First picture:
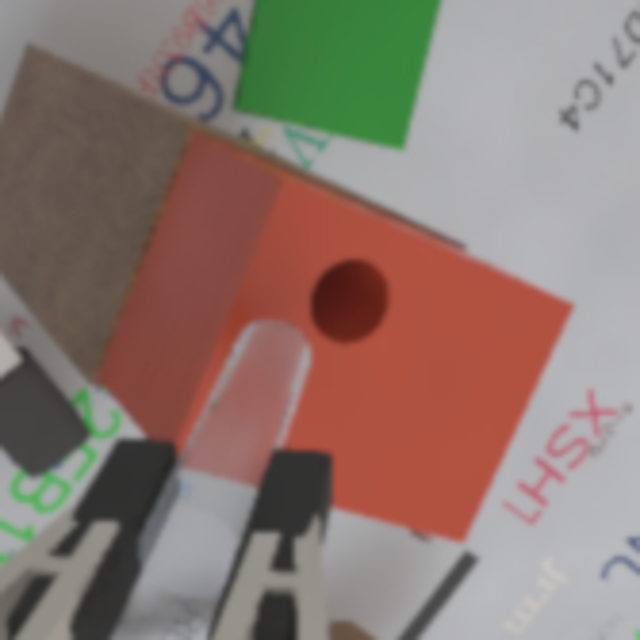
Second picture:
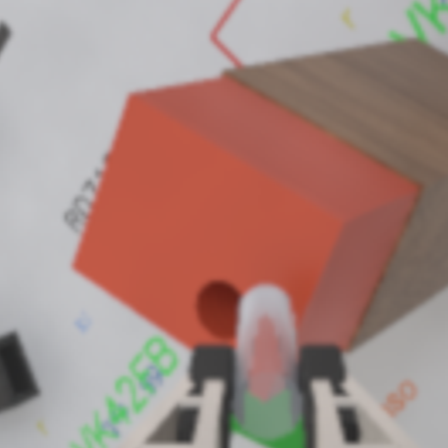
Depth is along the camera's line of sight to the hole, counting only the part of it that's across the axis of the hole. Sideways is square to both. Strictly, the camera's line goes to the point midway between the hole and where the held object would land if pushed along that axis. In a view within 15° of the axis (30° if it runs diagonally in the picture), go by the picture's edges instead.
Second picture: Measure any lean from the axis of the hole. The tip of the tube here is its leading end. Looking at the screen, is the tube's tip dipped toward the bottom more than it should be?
No
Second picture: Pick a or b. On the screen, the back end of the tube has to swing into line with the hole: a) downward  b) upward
b
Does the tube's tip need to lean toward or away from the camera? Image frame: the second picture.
It needs to lean toward the camera.
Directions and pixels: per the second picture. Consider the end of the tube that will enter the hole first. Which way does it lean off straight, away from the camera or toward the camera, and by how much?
Away from the camera, 28°
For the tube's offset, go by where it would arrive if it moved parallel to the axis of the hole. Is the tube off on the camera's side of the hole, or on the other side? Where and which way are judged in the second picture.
the camera's side
